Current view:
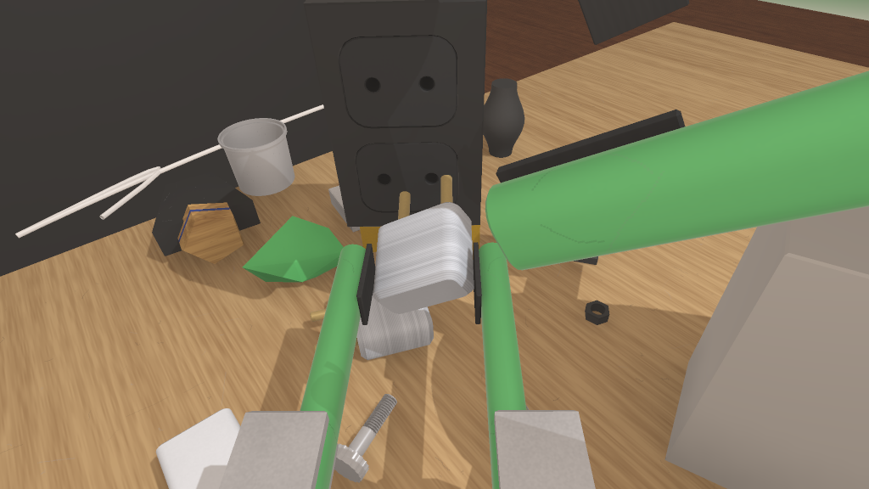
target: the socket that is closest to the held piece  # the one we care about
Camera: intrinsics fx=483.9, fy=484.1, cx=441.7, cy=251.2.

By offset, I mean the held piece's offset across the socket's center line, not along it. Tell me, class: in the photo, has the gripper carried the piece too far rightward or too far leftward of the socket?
It has carried it too far rightward.
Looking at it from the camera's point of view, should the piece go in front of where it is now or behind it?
behind
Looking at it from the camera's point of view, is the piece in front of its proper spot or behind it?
front
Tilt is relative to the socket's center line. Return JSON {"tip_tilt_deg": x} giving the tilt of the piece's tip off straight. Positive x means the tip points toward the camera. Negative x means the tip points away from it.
{"tip_tilt_deg": 15}
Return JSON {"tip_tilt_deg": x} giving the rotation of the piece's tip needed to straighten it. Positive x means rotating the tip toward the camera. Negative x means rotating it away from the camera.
{"tip_tilt_deg": -15}
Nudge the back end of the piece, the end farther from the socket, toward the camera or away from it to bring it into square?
Toward the camera
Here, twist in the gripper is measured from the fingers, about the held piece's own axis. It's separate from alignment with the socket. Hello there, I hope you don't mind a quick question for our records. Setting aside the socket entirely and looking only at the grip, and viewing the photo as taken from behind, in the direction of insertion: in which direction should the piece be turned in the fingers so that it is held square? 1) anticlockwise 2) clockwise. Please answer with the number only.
2
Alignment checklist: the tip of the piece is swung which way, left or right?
left
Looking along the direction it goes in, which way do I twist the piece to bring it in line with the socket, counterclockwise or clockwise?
Twist it 28° clockwise.
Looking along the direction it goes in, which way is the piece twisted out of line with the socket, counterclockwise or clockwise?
It's twisted 28° counterclockwise out of line.
